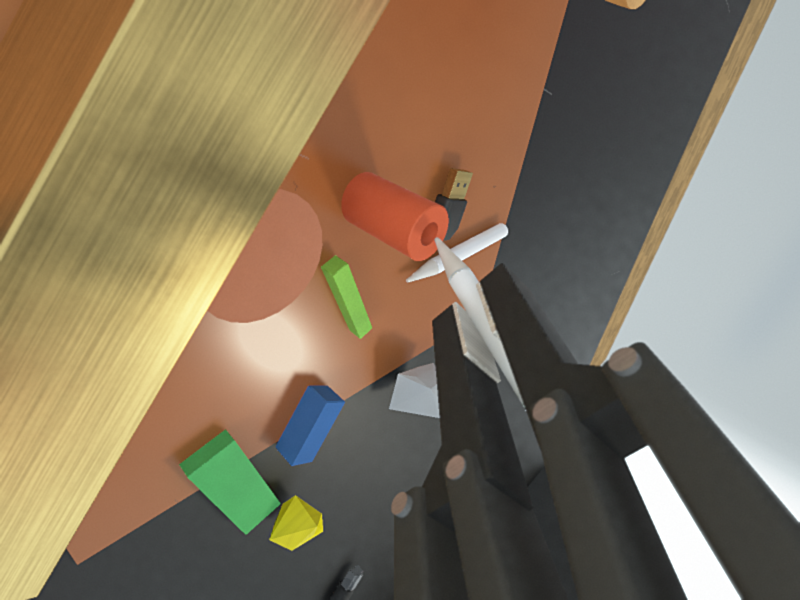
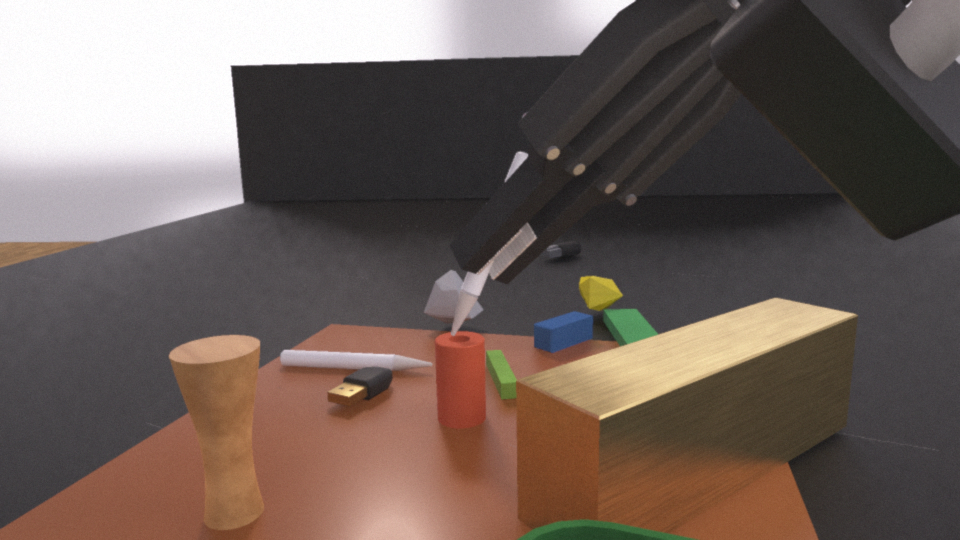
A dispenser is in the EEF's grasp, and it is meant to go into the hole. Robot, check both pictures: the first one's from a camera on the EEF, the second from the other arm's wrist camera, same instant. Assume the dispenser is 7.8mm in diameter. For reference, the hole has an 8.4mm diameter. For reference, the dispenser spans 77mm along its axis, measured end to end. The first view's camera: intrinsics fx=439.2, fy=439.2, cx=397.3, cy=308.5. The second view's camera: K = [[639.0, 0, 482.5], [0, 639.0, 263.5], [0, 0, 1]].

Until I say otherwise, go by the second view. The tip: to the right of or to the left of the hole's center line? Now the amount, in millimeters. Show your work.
Tip at [452, 335], hole at [459, 338]
Gap along the axis ≈ 0.5 mm
Pushed straight in, it lands at [452, 336]
Its miss has a component of 6.9 px left
Scale that way ≈ 2.52 px/mm
Offset = 6.9 / 2.52 = 2.7 mm
So: left, 2.7 mm
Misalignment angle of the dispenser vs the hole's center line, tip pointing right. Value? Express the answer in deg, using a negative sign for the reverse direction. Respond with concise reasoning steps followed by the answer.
Tip at [452, 335]
50 mm back along its center line: [500, 219]
If it were straight, that would be at [448, 210]
The difference has a component of 52.0 px right
At about 2.57 px/mm, that's 52.0 / 2.57 = 20.2 mm
Its back end leans asin(20.2 / 50) = 24° that way, so its tip points left
So: -24
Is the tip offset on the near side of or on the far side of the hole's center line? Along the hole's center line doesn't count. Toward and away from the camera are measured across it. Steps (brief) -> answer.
The second view: tip at [452, 335], hole at [459, 338]
The first view: tip at [436, 239], hole at [429, 234]
Let g be the gap along the axis, d the offset away from the second view's camera, and s the offset to the right in the second view
s ≈ -2.8 mm
In the second view it looks 1.6 mm out along the axis: 0.95 g + 0.32 d = 1.6
In the first view it looks 0.3 mm across the axis (down is positive): 0.66 d + 0.75 s = 0.3
Solving: g = 0.5 mm, d = 3.6 mm
So: far side
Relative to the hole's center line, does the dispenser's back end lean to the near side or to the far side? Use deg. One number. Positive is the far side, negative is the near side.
7
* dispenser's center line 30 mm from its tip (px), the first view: [478, 305]
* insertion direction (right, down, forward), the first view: [-0.70, -0.48, 0.52]
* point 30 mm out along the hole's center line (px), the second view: [457, 264]
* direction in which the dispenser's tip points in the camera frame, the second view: [-0.38, 0.92, 0.05]
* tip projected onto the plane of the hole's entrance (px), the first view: [435, 238]
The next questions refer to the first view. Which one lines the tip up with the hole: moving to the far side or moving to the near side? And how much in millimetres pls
near side, 4.5 mm
